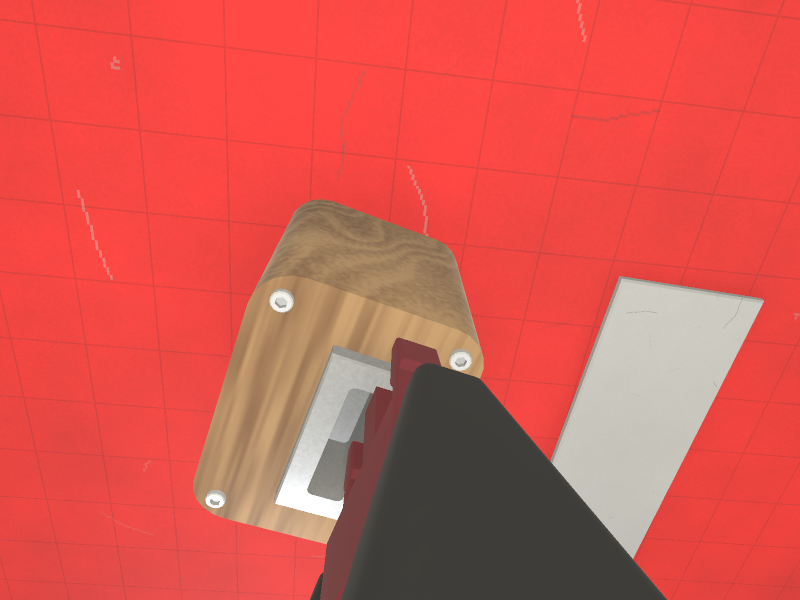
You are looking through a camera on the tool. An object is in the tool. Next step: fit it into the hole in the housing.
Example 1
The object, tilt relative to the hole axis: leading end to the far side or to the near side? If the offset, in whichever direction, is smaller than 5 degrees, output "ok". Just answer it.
ok
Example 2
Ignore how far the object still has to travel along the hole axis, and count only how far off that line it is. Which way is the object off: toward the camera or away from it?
Toward the camera, 18 mm.
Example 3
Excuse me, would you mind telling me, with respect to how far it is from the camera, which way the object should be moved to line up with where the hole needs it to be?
Farther from the camera
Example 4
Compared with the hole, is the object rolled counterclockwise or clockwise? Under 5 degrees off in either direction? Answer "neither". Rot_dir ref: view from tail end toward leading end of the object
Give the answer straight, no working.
neither
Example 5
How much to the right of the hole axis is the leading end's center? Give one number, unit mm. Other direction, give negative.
8
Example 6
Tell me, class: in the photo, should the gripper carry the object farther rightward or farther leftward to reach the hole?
It should carry it farther leftward.
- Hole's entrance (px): (345, 447)
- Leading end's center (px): (390, 403)
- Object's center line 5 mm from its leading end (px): (390, 421)
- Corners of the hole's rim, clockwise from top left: (350, 386), (389, 398), (341, 502), (305, 492)
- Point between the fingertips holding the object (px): (391, 492)
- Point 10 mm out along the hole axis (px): (341, 485)
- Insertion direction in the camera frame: [-0.02, -0.44, 0.90]
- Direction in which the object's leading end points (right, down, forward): [-0.03, -0.43, 0.90]
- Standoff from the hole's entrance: 9 mm
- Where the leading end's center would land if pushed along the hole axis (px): (390, 373)
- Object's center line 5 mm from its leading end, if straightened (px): (390, 422)
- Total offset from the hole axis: 19 mm
